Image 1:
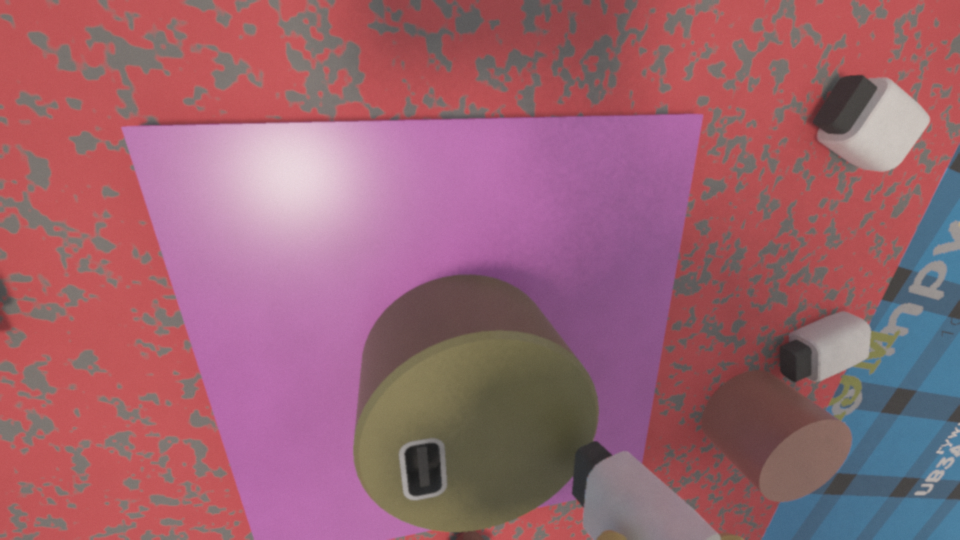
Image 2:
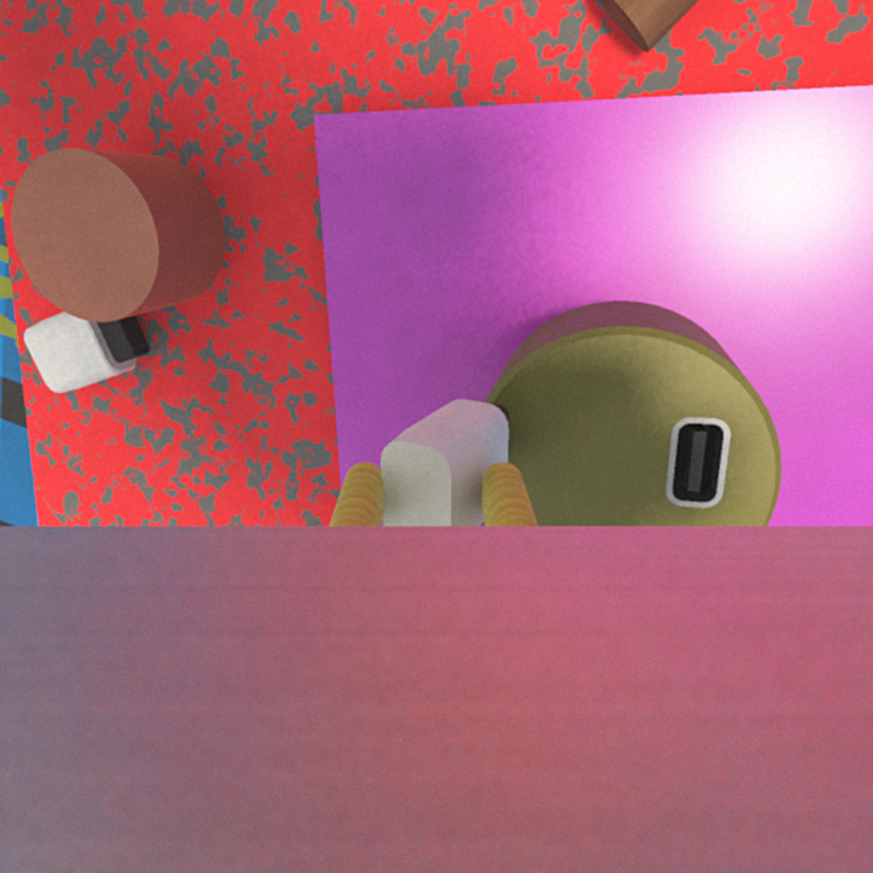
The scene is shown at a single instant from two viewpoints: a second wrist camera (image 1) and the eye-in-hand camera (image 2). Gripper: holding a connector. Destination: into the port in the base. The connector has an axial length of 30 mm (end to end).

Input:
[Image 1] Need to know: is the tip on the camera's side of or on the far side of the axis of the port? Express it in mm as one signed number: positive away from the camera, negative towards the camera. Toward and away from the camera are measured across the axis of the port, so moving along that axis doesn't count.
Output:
+13.6
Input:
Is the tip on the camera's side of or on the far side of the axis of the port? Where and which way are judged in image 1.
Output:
Far side
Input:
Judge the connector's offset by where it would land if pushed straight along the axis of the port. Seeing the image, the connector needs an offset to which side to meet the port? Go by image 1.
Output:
The left
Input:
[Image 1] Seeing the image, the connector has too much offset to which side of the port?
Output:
The right
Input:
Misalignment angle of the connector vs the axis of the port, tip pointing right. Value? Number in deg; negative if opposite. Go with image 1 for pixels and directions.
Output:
-15.3
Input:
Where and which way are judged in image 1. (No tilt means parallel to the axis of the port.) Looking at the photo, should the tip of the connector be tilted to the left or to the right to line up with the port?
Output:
To the right.
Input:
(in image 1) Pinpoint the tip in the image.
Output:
x=584, y=468
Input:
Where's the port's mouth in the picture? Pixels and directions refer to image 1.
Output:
x=423, y=469
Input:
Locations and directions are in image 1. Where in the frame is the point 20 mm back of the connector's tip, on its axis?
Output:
x=648, y=534
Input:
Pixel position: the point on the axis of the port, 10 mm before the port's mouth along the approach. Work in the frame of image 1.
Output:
x=427, y=506
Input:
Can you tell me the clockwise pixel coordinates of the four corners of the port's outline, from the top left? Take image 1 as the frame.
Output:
x=403, y=446, x=439, y=440, x=442, y=491, x=408, y=498
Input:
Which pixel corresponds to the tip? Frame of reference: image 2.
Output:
x=491, y=440
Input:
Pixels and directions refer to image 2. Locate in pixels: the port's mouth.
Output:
x=697, y=463
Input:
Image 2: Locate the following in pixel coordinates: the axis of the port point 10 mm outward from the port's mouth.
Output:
x=704, y=483
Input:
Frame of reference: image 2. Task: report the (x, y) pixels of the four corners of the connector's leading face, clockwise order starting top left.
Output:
x=474, y=400, x=510, y=405, x=508, y=479, x=473, y=472
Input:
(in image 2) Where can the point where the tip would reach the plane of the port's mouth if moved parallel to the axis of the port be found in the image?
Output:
x=494, y=432
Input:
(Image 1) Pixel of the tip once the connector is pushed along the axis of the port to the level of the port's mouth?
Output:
x=576, y=453
